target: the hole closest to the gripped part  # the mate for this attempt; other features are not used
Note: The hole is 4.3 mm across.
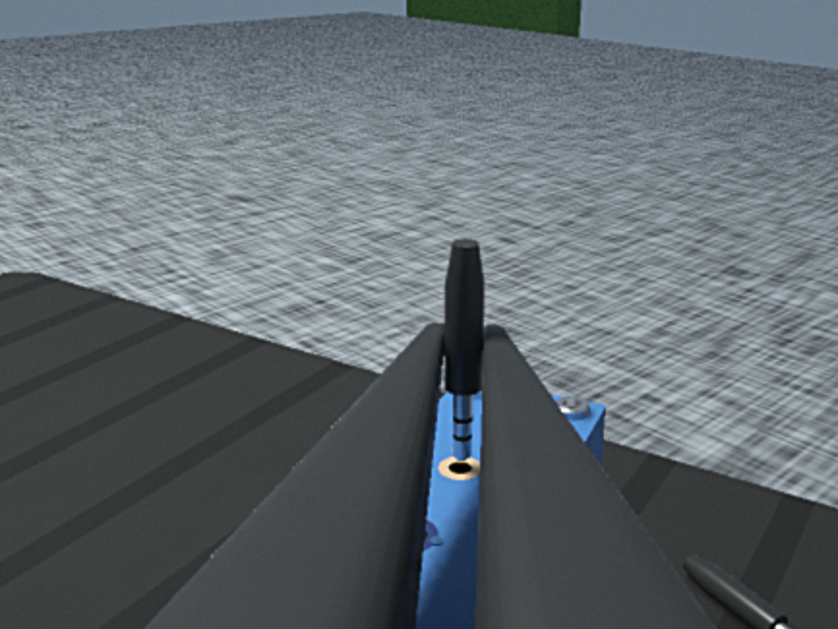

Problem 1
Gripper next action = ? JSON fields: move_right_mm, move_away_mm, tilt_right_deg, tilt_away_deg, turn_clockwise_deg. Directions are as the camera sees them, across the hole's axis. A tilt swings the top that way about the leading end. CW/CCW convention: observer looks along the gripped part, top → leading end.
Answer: {"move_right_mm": -0.3, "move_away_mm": 0.2, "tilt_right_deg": 0, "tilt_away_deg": 0, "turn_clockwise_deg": 0}
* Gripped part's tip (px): (462, 457)
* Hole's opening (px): (460, 467)
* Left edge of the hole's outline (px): (448, 467)
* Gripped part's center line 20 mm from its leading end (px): (463, 355)
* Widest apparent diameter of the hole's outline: 24 px
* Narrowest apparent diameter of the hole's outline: 13 px
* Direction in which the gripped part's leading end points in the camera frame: [-0.01, 0.92, 0.40]
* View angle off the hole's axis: 57.6°
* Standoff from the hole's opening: 2.4 mm
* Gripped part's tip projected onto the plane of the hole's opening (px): (461, 468)
